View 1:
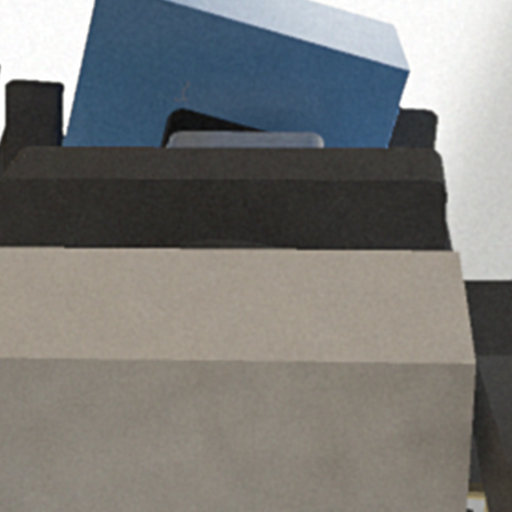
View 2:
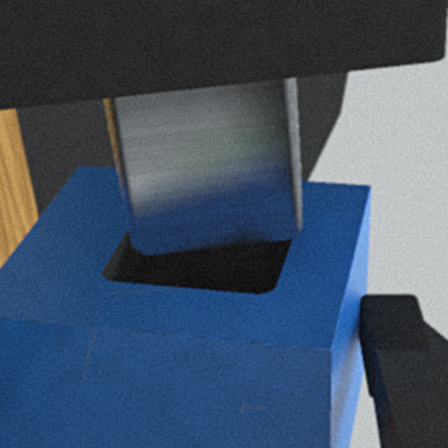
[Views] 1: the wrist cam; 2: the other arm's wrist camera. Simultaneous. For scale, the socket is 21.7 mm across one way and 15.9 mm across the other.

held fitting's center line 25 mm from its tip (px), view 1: x=230, y=257
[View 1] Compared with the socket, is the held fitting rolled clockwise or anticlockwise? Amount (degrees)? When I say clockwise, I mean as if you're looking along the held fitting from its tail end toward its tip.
anticlockwise, 17 deg
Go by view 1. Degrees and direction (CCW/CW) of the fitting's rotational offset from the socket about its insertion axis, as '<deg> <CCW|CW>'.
17 CCW
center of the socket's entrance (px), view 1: x=233, y=179
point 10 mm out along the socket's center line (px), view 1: x=229, y=202
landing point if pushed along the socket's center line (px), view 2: x=217, y=247
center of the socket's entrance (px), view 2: x=200, y=253
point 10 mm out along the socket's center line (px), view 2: x=194, y=181
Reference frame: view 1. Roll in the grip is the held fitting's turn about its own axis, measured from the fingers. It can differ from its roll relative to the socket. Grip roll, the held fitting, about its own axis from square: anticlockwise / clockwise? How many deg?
0 deg
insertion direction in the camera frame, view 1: [0.01, -0.43, 0.90]
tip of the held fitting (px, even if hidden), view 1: x=247, y=181
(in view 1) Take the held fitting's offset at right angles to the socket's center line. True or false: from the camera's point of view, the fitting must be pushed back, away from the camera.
True
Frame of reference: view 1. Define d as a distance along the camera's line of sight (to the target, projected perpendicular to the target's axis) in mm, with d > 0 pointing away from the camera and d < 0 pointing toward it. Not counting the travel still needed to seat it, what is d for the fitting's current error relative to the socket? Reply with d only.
-1.5
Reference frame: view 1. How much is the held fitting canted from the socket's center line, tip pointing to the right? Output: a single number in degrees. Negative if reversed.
2
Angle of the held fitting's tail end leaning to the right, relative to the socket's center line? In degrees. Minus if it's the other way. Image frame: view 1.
-2
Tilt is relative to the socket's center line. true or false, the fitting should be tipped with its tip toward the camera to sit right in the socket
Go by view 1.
false
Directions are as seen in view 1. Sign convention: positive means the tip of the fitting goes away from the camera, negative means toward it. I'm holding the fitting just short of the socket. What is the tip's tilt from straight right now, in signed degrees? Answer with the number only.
-4
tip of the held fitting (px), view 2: x=215, y=215
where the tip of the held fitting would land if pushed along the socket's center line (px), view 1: x=249, y=172
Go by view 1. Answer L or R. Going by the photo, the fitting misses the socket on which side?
R
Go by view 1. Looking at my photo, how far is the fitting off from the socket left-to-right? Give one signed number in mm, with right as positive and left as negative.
+2.1 mm
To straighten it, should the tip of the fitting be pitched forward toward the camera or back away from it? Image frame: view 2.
The tip should be pitched forward toward the camera.
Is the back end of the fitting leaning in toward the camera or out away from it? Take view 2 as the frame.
toward
